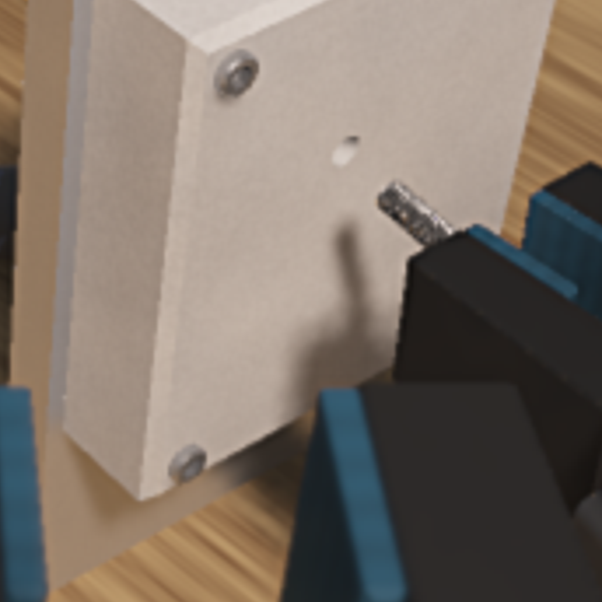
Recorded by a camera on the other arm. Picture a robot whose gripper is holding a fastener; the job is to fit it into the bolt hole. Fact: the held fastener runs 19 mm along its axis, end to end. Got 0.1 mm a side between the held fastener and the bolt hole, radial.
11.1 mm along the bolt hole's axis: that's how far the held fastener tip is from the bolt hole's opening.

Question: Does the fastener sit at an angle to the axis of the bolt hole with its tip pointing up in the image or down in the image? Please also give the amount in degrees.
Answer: up, 4°
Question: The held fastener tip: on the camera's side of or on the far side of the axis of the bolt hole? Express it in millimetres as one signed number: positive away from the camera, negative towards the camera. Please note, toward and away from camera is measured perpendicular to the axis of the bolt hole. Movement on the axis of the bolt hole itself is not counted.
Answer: -5
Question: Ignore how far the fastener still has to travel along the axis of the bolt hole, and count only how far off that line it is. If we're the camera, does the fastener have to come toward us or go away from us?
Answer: away from us
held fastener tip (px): [388, 193]
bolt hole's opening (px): [346, 151]
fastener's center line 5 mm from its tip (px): [418, 220]
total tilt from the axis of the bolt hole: 5°
